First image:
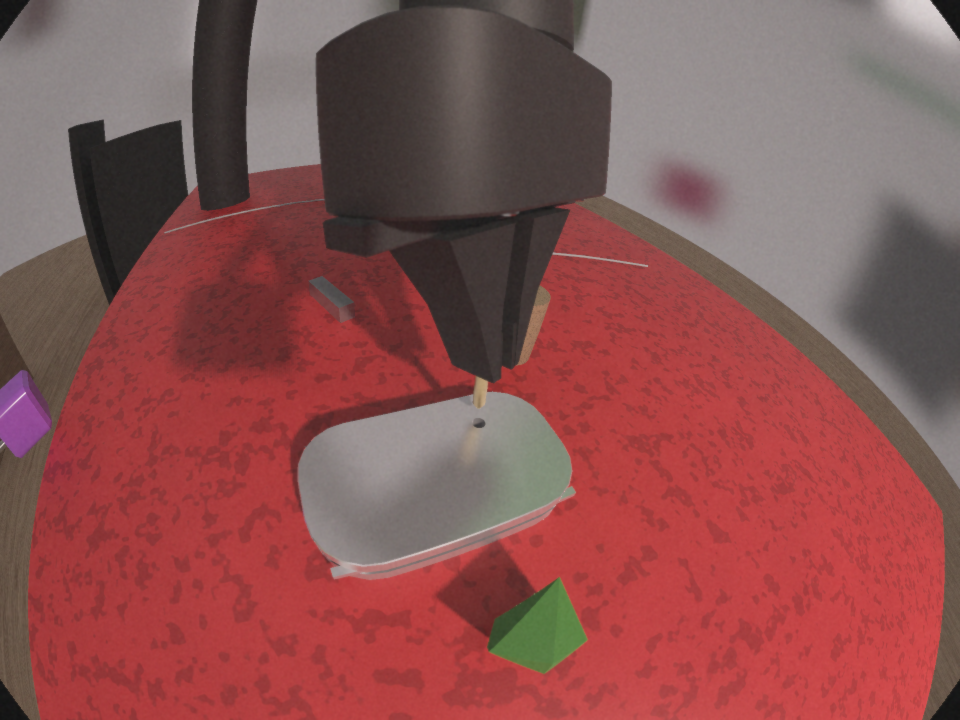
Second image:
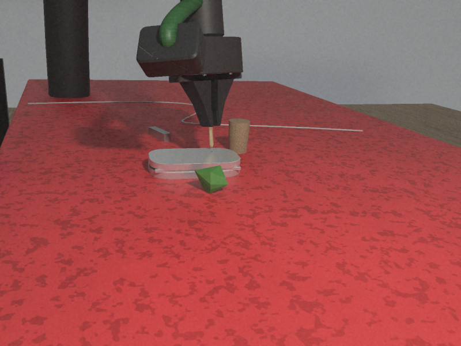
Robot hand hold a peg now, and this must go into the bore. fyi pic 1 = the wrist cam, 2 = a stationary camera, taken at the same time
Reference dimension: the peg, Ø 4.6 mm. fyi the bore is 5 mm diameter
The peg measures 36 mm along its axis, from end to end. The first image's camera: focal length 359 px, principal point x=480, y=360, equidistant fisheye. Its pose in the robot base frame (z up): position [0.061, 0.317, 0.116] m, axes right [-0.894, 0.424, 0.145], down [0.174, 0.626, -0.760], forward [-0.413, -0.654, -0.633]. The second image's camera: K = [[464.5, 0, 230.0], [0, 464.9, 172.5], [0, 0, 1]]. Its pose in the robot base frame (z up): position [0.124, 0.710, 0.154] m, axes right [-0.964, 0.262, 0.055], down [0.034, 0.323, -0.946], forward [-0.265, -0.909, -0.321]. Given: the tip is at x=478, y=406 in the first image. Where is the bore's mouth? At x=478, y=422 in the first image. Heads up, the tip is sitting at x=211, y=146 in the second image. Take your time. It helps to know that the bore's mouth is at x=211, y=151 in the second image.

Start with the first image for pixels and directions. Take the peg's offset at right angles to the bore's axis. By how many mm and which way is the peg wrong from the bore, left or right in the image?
1.4 mm left
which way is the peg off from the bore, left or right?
left
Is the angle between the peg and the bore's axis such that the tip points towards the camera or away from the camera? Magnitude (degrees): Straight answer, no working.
away, 6°
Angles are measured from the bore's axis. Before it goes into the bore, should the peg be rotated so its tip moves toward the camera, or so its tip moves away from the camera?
It should be rotated so its tip moves toward the camera.
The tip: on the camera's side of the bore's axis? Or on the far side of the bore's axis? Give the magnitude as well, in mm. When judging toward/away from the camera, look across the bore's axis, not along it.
far side, 4.2 mm
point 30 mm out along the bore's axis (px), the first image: x=492, y=361
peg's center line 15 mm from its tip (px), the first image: x=481, y=380
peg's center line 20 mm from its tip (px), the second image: x=210, y=128
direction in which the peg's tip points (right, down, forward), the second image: [0.03, 0.91, 0.40]
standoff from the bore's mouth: 4.1 mm
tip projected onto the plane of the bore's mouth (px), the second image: x=211, y=150
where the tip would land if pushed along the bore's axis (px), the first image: x=476, y=414
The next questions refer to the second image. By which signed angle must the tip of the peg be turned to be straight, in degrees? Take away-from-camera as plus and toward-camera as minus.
-5°
